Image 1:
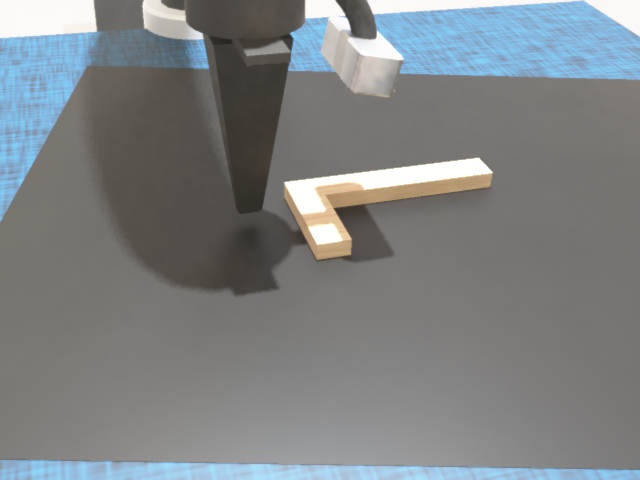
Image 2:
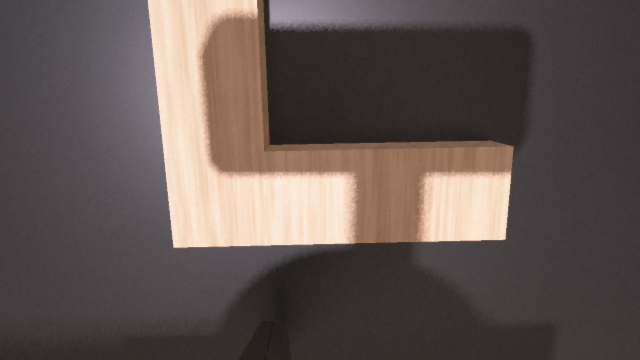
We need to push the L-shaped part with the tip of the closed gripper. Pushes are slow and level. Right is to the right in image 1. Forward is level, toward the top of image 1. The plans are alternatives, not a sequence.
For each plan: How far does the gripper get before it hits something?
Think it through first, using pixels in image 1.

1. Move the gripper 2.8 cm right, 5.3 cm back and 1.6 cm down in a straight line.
Path of the gripper's tip: [249, 211] to [292, 286]
Height above the table: 0.6 cm to -1.0 cm
After 2.4 cm, a finger hits the table at [274, 237].
Answer: About 2.4 cm

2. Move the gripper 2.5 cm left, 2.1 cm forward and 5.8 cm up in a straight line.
Path of the gripper's tip: [249, 211] to [206, 106]
Height above the table: 0.6 cm to 6.4 cm
Nothing is in the way.
Answer: All the way
